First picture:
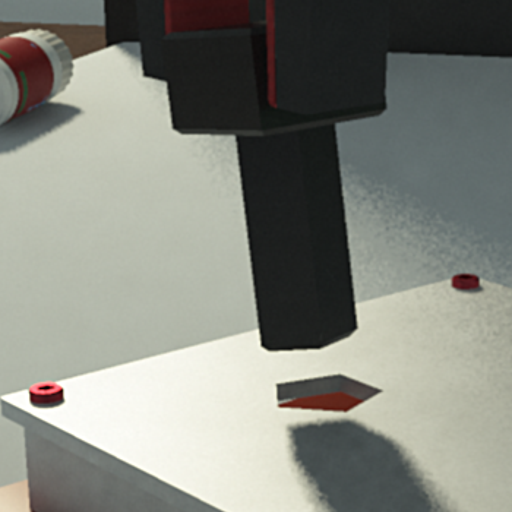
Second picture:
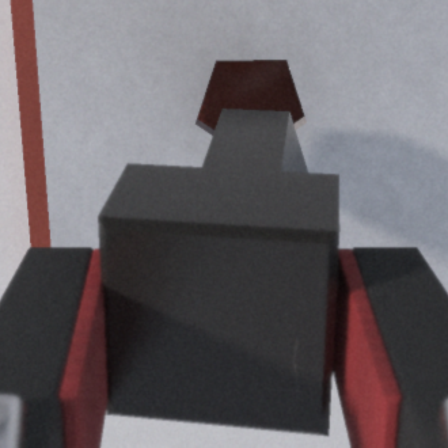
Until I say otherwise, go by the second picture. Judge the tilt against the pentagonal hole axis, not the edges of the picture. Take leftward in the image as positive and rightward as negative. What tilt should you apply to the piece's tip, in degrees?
8.0°
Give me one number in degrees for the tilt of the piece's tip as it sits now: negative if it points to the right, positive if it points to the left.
-8.0°
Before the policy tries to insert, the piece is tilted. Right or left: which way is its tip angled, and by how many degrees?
Right, 8.0 degrees
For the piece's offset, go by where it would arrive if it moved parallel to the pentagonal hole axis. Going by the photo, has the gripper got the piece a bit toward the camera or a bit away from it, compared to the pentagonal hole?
A bit away from the camera, 4 mm.
